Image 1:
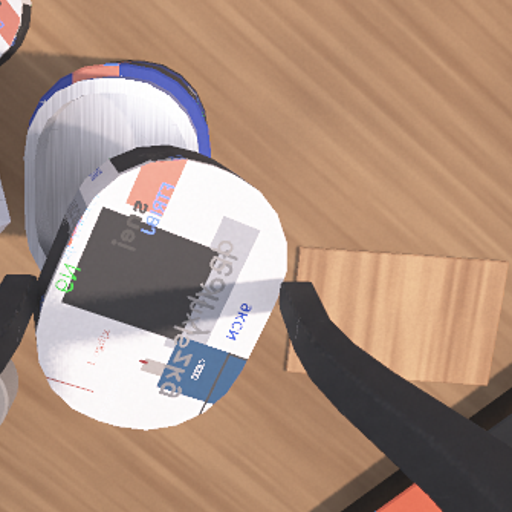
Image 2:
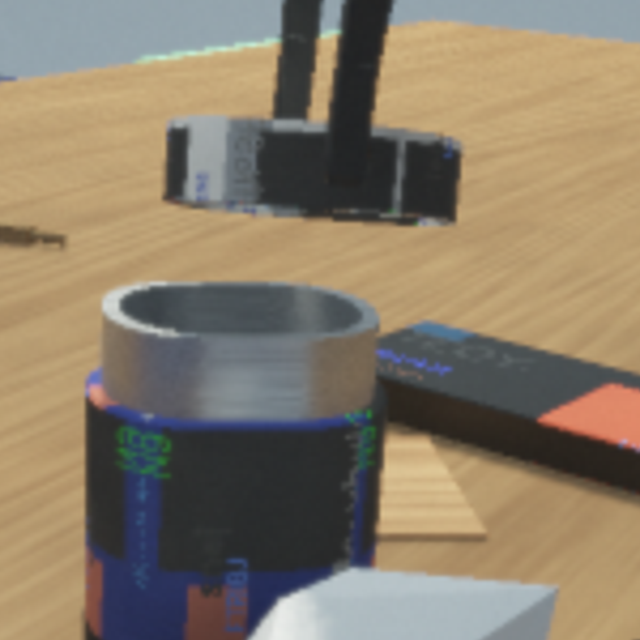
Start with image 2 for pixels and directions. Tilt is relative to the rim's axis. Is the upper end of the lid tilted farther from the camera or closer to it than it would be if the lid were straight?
farther
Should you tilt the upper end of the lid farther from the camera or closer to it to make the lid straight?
closer
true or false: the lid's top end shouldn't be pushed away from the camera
true
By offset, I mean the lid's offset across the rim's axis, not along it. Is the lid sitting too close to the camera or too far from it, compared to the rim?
Too far
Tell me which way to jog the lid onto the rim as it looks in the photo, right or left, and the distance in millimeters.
Left, 11.1 millimeters
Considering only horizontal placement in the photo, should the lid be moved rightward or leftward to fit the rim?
It should be moved leftward.
